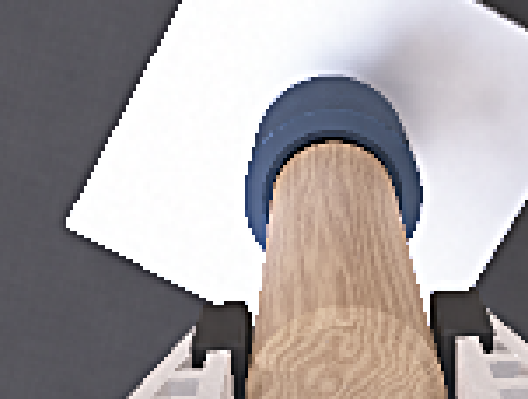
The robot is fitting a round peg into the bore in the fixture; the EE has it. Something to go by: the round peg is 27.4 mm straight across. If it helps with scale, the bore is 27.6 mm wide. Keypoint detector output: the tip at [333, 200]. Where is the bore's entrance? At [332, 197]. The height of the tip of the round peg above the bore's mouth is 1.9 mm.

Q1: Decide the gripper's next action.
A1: It's lined up and straight, so push it straight in.
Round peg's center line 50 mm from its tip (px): [337, 270]
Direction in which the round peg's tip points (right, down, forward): [-0.01, -0.24, 0.97]
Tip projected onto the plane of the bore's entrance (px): [333, 197]
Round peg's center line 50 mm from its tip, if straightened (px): [337, 270]
